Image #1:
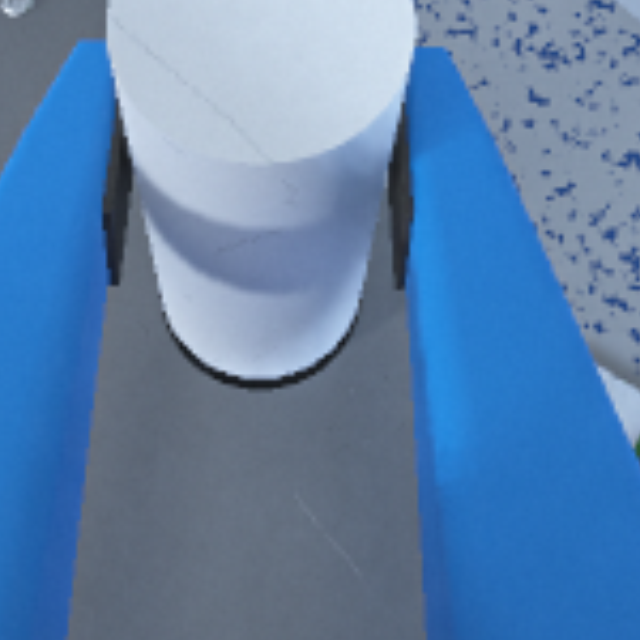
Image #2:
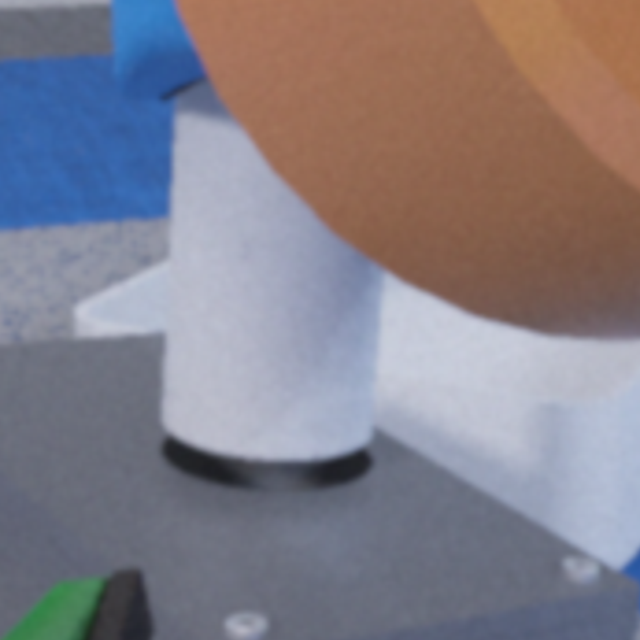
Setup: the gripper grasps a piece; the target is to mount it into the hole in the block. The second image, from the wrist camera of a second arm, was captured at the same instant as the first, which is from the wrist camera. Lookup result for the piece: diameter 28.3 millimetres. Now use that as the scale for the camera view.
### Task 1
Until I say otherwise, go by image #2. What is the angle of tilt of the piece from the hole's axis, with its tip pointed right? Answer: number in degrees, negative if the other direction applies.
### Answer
0

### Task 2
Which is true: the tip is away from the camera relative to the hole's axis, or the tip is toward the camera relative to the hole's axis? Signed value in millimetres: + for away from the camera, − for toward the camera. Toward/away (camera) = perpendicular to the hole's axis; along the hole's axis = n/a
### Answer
0
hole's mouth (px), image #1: [262, 288]
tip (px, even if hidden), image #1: [261, 279]
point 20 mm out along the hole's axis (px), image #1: [262, 242]
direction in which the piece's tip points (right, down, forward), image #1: [-0.05, 0.48, 0.88]
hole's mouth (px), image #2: [267, 454]
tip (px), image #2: [267, 430]
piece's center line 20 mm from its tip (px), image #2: [276, 287]
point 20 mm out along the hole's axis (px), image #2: [276, 313]
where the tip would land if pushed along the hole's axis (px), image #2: [266, 453]
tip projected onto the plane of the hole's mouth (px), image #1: [261, 286]
